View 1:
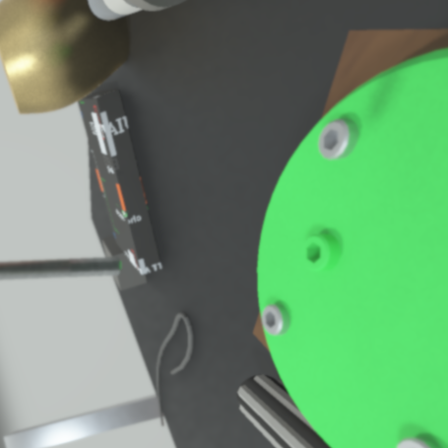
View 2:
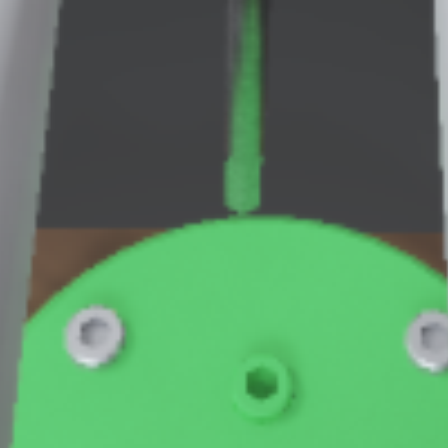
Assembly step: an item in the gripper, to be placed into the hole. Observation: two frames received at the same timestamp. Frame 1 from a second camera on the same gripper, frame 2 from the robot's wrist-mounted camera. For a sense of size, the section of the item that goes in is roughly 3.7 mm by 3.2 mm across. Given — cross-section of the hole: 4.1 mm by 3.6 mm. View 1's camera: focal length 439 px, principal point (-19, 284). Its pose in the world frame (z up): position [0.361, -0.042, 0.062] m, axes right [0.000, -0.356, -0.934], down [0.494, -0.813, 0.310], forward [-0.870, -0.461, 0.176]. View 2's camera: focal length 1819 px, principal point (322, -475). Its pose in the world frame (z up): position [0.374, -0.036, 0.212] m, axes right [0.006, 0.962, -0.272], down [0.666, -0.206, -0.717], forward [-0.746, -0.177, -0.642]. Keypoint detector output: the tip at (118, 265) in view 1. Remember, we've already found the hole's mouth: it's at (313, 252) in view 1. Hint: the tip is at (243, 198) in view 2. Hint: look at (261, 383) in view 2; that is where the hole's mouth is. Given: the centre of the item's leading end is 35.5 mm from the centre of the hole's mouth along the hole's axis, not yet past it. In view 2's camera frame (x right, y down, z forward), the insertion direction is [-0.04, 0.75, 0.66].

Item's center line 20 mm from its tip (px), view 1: (18, 269)
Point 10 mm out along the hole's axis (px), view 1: (259, 254)
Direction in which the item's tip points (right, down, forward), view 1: [1.00, -0.04, -0.02]
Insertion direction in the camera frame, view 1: [1.00, -0.04, -0.02]
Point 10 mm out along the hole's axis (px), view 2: (263, 342)
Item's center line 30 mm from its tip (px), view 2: (248, 28)
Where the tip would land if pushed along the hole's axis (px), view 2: (238, 356)
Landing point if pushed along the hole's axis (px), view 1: (299, 258)
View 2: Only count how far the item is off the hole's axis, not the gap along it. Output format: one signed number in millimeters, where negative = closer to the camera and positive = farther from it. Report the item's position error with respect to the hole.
2.8
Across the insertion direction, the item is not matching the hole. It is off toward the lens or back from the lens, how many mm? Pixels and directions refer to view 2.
Back from the lens, 2.8 mm.
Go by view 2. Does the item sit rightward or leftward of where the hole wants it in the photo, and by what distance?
Leftward, 2.7 mm
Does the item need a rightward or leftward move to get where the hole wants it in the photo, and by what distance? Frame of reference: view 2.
Rightward, 2.7 mm
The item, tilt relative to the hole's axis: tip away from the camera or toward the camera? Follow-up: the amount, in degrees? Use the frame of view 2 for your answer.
0 deg
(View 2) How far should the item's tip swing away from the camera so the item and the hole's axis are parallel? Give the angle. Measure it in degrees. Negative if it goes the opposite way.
0
